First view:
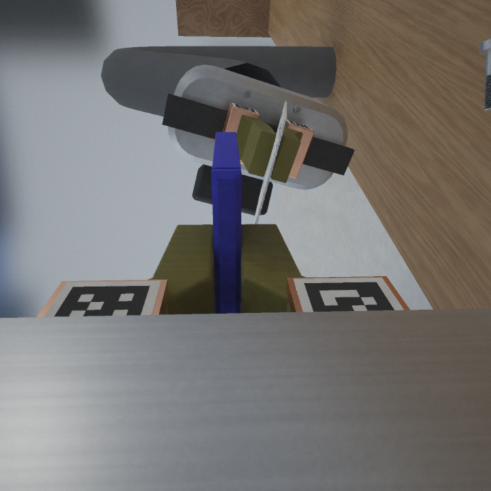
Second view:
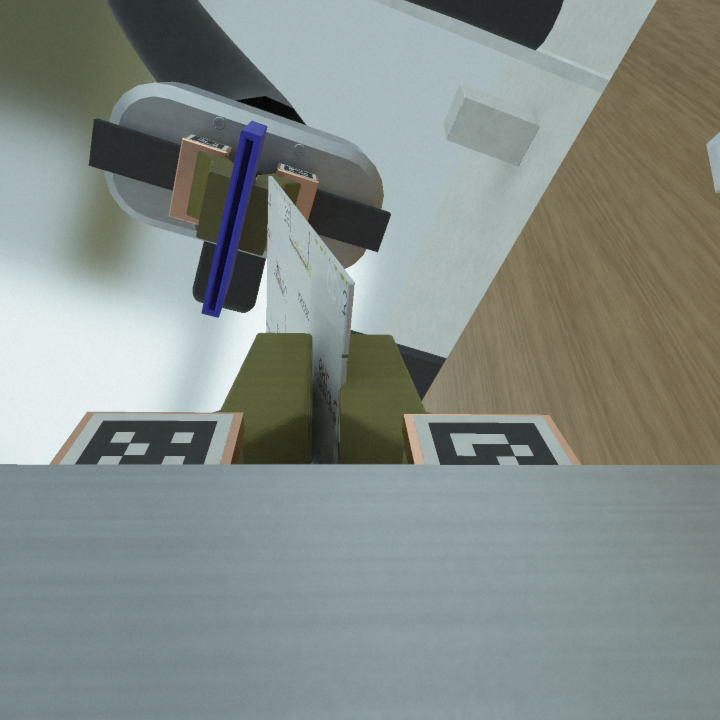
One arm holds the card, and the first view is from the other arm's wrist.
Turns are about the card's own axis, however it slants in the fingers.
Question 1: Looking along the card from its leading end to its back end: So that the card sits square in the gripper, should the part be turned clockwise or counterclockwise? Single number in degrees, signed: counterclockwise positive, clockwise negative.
-3
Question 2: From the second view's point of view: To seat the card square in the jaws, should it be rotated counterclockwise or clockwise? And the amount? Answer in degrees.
3 degrees counterclockwise
